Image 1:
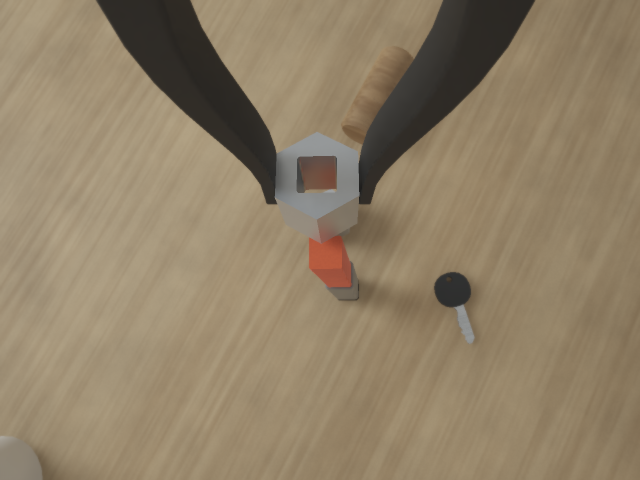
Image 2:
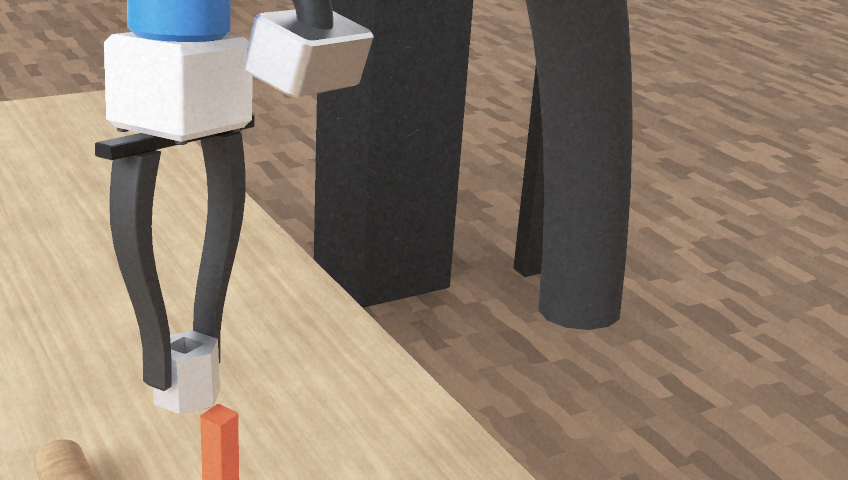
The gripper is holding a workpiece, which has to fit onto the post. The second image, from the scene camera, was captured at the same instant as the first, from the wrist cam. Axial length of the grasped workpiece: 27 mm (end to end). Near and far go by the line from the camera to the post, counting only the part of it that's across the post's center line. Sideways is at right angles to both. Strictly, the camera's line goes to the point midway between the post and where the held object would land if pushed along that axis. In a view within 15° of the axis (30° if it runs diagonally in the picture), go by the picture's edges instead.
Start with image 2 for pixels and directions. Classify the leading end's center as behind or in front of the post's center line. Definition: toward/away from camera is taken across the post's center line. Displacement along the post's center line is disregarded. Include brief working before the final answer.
Image 2: leading end at [187, 397], post at [219, 414]
Image 1: leading end at [321, 205], post at [325, 252]
Let g be the gap along the axis, d the offset away from image 2's camera, and s the offset to the right in image 2
s ≈ -14.0 mm
In image 2 it looks 8.4 mm out along the axis: 0.82 g + 0.58 d + 0.01 s = 8.4
In image 1 it looks 8.2 mm across the axis (right is positive): 0.98 d + 0.22 s = 8.2
Solving: g = 2.3 mm, d = 11.5 mm
Final answer: behind
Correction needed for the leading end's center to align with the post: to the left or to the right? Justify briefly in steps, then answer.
Leading end at [187, 397], post at [219, 414]
Gap along the axis ≈ 2.3 mm
Pushed straight on, it lands at [187, 401]
Its miss has a component of 31.0 px to the left
Scale that way ≈ 2.22 px/mm
Offset = 31.0 / 2.22 = 14.0 mm
Final answer: right
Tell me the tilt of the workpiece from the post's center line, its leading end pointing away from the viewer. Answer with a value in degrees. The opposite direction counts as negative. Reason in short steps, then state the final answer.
Leading end at [187, 397]
20 mm back along its center line: [185, 358]
If it were straight, that would be at [186, 361]
The difference has a component of 2.5 px away from the viewer
At about 1.19 px/mm, that's 2.5 / 1.19 = 2.1 mm
Its upper end leans asin(2.1 / 20) = 6° that way, so its leading end points toward the viewer
Final answer: -6
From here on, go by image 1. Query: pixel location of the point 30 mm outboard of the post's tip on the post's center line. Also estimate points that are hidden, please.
[314, 234]
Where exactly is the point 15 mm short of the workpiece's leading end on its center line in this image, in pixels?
[319, 189]
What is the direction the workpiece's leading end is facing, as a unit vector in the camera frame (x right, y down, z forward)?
[0.06, 0.29, 0.95]
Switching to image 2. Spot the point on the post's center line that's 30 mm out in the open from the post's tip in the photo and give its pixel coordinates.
[217, 358]
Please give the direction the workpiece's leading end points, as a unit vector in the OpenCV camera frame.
[-0.02, 0.94, 0.35]
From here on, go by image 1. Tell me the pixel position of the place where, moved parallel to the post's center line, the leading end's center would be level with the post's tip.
[322, 206]
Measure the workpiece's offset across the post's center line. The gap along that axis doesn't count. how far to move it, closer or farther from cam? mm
closer, 16.9 mm
